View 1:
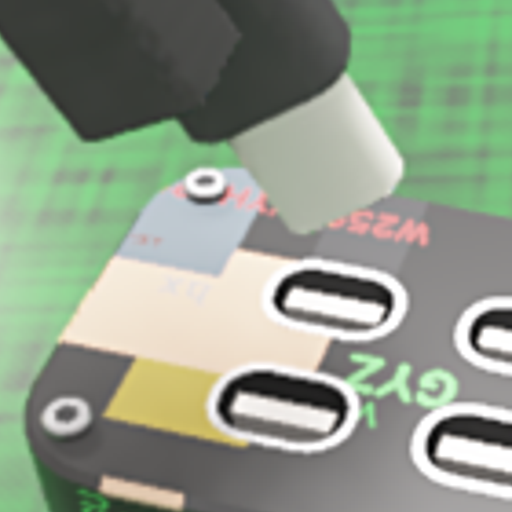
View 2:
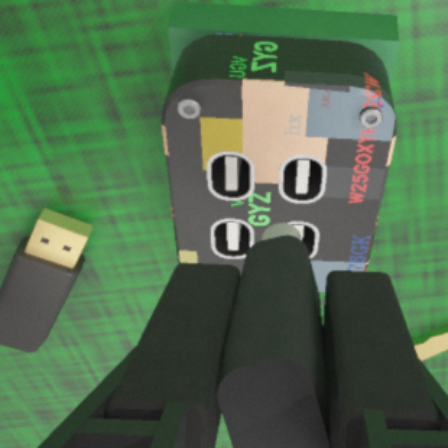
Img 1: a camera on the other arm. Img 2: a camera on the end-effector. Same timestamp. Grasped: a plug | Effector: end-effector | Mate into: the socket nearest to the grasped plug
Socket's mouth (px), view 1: (334, 299)
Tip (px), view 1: (346, 196)
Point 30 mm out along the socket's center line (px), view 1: (311, 20)
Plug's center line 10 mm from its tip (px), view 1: (281, 101)
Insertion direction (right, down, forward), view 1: [-0.05, 0.64, 0.76]
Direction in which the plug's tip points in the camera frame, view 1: [0.43, 0.65, 0.63]
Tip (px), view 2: (284, 251)
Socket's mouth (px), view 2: (302, 180)
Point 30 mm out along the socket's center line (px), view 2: (302, 315)
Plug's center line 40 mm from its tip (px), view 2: (276, 393)
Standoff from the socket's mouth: 15.4 mm
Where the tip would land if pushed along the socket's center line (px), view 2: (286, 190)
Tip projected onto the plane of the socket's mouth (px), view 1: (354, 327)

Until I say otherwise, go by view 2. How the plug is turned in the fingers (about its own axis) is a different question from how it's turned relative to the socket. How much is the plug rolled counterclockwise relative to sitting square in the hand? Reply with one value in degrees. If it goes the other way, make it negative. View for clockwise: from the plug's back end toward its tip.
18

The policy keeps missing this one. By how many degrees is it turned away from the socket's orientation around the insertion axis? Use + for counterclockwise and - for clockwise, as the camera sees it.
18°

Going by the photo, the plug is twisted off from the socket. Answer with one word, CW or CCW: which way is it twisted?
CCW

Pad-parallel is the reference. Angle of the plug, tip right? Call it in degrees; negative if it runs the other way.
0

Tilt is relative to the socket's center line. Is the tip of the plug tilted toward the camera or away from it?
away

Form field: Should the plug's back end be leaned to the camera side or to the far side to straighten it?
The back end should be leaned 29° to the far side.

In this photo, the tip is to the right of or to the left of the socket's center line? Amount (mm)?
Left, 3.1 mm

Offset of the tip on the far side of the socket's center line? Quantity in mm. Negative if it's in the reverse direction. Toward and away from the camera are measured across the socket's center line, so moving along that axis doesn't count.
2.8

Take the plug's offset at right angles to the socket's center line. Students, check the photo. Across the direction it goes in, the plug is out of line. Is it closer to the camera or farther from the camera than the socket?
Farther
